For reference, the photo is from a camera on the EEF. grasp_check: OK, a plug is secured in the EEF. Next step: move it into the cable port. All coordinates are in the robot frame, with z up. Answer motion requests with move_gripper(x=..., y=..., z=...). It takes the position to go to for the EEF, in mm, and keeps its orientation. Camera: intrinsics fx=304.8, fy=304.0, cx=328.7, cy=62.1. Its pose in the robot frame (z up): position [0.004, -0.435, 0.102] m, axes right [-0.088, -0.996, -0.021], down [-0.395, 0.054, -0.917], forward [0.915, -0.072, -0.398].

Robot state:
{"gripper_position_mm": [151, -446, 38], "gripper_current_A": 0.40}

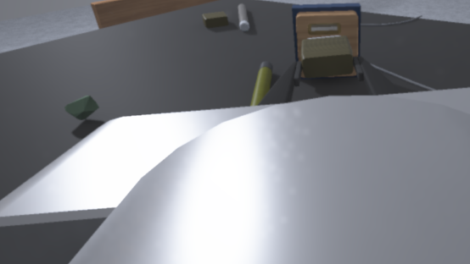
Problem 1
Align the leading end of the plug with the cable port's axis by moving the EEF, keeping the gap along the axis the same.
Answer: move_gripper(x=151, y=-446, z=40)
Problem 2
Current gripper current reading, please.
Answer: 0.40 A
